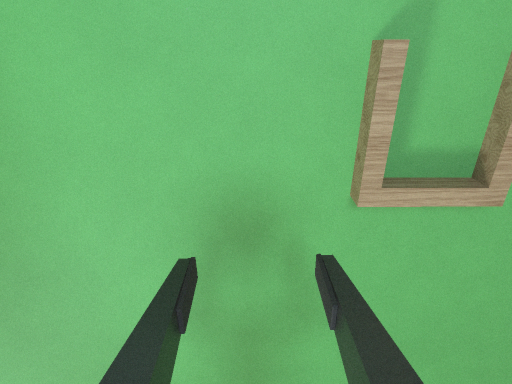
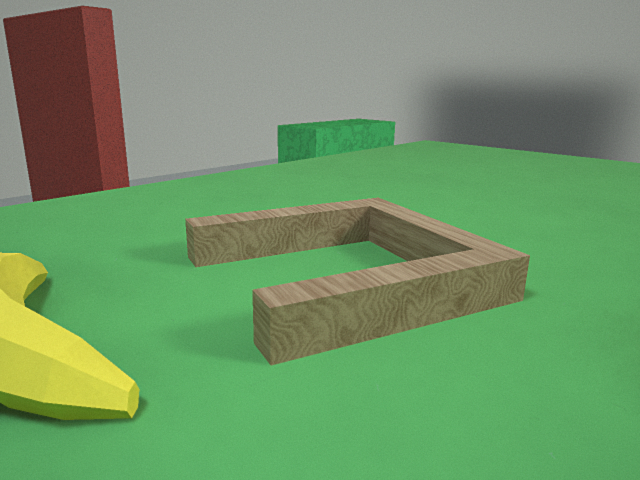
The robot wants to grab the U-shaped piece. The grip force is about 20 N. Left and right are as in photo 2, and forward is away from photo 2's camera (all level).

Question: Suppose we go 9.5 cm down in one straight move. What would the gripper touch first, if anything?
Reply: Nothing
